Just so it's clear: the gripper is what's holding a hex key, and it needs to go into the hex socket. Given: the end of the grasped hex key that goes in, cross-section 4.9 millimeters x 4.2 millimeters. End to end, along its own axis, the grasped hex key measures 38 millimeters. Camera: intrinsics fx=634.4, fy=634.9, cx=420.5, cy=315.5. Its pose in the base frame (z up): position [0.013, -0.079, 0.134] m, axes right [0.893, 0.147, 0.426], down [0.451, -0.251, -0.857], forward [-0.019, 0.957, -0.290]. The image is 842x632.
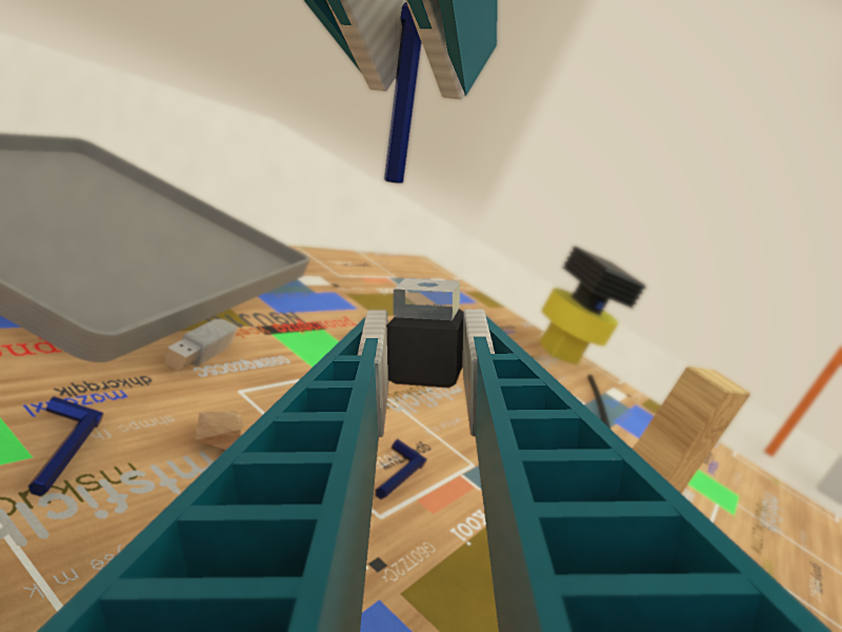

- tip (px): [393, 182]
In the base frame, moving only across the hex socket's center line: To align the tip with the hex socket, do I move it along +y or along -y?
+y
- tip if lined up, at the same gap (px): [429, 182]
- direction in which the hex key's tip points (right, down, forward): [-0.14, 0.95, 0.27]
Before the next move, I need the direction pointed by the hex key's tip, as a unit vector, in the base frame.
[0.30, 0.00, -0.95]
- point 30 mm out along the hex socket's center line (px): [429, 158]
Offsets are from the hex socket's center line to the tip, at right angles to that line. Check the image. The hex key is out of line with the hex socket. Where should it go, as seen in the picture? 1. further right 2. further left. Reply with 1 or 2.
1
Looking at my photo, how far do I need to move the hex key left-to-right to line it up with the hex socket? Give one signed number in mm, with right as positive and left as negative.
+8.4 mm
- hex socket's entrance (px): [427, 284]
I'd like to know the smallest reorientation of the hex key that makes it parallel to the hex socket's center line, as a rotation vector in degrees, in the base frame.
[0, -7, 0]
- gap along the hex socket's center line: 24.4 mm
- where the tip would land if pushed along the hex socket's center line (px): [393, 285]
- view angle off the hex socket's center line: 78 deg
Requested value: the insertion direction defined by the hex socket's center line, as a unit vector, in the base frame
[0.42, 0.00, -0.91]
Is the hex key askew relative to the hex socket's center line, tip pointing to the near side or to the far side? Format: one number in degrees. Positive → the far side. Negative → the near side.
1
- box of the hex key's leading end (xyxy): [383, 181, 403, 184]
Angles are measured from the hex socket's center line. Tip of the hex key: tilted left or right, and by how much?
Left by 7°
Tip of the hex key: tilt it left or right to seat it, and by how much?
Right by 7°
